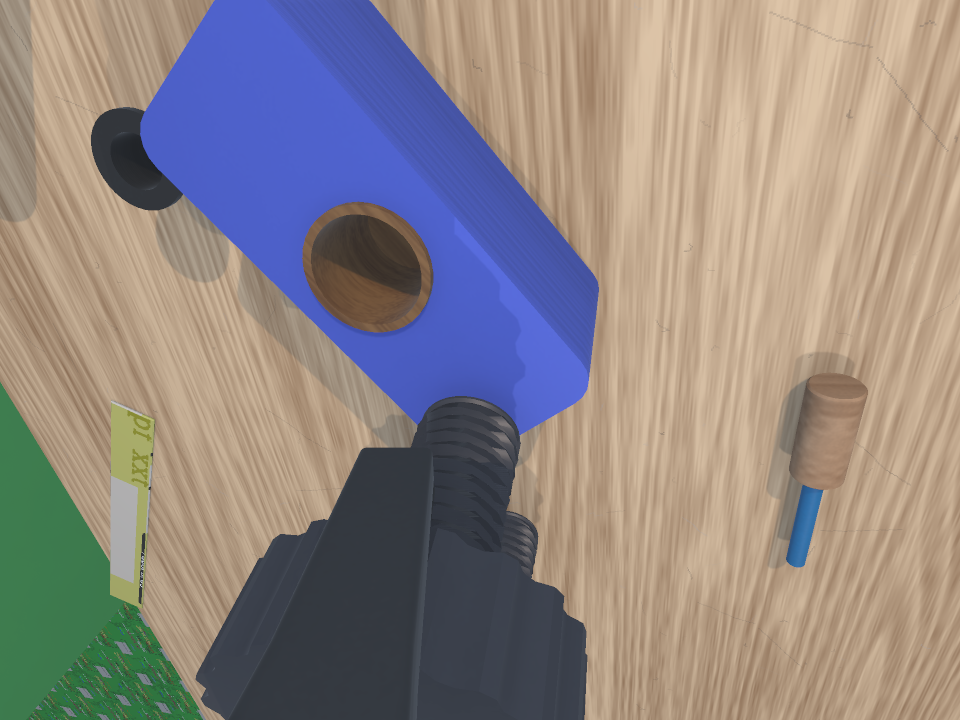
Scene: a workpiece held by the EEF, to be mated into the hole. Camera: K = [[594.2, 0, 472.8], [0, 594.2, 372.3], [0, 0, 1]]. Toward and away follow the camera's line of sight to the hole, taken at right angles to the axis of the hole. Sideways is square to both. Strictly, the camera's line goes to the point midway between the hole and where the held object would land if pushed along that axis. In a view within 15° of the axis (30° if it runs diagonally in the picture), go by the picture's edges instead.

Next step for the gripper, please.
Swing the workpiece's back end 5° to the left and 6° nearer to the camera, pivoting on its tip. Move the workpiece 31.3 mm to the left and 17.2 mm nearer to the camera. Then guide it straight in.
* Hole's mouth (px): [365, 272]
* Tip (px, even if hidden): [470, 431]
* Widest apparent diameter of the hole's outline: 120 px
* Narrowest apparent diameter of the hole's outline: 99 px
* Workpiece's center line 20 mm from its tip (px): [447, 516]
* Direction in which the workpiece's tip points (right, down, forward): [0.19, -0.63, 0.76]
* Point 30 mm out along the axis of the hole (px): [281, 358]
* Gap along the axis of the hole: 2.3 mm
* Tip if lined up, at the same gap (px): [360, 277]
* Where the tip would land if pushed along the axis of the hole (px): [473, 424]
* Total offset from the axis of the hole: 35.7 mm
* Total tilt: 7°
